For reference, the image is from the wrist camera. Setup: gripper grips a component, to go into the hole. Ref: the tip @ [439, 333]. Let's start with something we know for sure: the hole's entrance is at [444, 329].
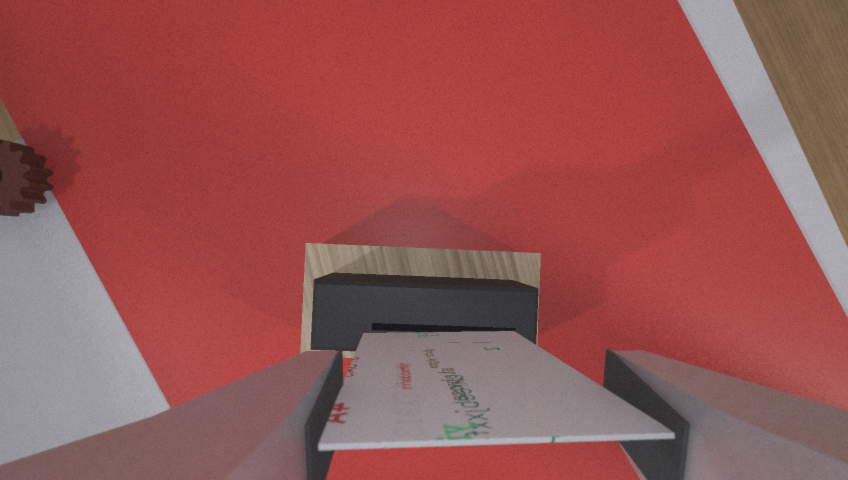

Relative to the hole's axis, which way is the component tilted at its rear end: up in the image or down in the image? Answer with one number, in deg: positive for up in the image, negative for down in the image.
1
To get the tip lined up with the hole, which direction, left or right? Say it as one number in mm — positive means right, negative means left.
2.8
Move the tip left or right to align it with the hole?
right
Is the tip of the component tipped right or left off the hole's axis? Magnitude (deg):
left, 2°
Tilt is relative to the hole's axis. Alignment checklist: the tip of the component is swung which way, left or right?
left
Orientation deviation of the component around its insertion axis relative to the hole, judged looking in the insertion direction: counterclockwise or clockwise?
counterclockwise
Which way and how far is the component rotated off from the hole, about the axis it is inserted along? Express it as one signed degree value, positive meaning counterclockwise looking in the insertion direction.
+2°
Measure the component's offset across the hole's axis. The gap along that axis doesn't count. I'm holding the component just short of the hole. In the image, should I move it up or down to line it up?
down
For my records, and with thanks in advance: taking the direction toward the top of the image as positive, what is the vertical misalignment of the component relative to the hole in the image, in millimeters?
+1.1 mm
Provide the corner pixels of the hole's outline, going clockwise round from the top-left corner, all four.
[371, 322], [515, 328], [515, 335], [371, 330]
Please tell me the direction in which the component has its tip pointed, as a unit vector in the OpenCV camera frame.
[-0.07, 0.04, 1.00]
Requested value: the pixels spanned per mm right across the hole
2.6
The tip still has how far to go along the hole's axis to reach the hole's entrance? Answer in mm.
Unclear when looking along the axis: roughly 5 to 22 mm. A look from the side would help.
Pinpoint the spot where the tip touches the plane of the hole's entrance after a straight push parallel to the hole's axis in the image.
[437, 326]
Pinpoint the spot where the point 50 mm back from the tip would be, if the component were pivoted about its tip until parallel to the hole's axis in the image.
[456, 378]
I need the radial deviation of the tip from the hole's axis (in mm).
3.0 mm
